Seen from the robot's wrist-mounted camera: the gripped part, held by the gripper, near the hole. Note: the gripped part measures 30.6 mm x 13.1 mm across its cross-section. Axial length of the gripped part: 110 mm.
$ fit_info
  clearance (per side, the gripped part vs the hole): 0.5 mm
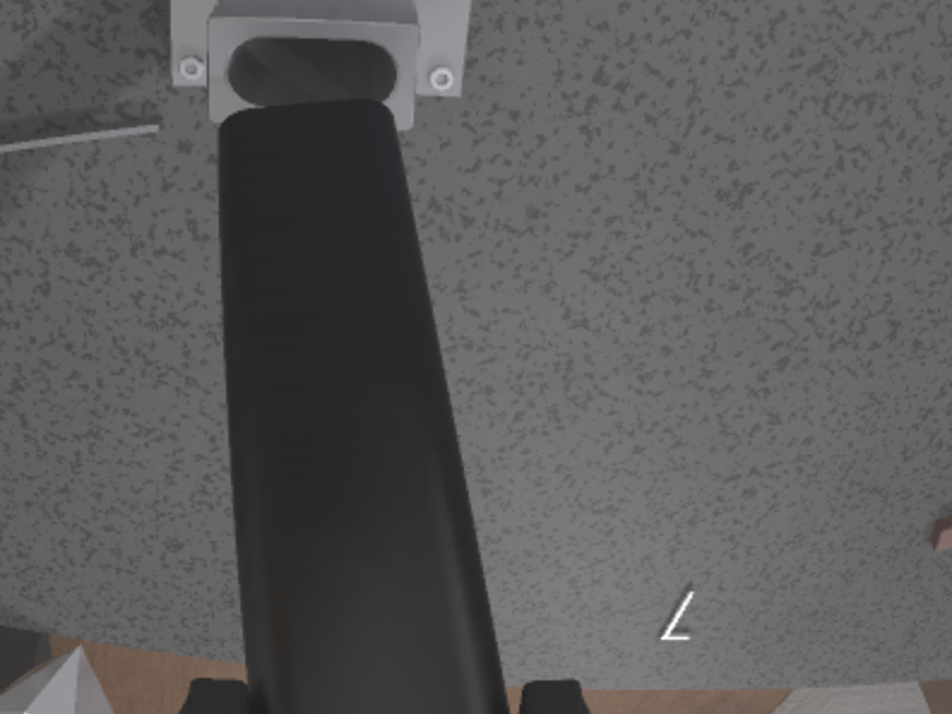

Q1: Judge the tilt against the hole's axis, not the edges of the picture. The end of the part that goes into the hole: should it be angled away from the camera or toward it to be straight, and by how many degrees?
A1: Away from the camera, 19°
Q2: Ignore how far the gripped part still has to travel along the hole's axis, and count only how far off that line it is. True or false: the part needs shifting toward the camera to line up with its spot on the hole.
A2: True
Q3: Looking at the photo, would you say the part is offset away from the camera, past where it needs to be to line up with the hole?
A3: Yes
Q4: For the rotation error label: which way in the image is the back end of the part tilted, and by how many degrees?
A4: Right, 9°
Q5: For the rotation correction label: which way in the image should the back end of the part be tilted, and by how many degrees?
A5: Left, 9°
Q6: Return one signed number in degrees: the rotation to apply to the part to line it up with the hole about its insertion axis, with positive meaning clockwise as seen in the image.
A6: 4
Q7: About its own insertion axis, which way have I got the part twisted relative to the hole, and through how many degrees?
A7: Counterclockwise, through 4 degrees.
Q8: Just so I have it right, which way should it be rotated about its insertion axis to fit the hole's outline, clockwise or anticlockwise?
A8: Clockwise
